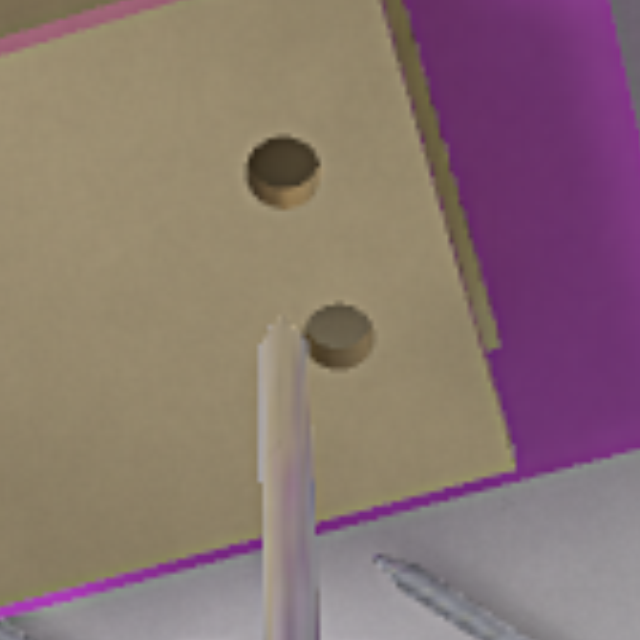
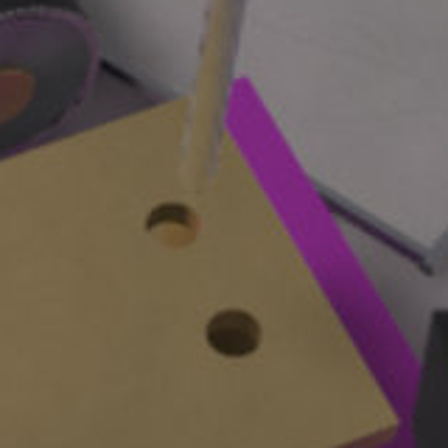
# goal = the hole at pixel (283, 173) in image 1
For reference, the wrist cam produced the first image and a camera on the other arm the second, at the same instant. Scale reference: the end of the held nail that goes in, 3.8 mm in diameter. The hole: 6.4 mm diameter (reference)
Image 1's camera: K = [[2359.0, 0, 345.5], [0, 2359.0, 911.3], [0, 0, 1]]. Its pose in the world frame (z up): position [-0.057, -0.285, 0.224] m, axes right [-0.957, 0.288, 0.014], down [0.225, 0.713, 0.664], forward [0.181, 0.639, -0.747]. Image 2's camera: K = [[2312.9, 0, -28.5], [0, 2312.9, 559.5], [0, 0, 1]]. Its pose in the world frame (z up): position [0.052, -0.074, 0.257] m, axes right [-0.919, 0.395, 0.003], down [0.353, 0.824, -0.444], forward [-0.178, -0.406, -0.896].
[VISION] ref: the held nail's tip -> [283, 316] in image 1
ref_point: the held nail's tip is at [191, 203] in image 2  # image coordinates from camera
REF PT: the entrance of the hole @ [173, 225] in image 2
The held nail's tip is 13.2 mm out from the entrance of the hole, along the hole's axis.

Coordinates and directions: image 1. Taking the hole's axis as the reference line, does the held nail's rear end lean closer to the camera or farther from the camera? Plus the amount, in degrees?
1° closer

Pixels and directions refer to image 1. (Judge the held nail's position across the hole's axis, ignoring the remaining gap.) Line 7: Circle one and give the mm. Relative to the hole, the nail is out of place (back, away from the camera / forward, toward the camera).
Back, away from the camera, 6.3 mm
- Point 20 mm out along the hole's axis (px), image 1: [282, 284]
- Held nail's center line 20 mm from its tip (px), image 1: [286, 440]
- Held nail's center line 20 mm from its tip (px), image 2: [212, 85]
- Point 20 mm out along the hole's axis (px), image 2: [188, 118]
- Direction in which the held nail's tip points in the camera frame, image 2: [-0.02, 0.46, 0.89]
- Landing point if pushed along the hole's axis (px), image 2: [181, 271]
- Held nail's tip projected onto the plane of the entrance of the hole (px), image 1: [284, 243]
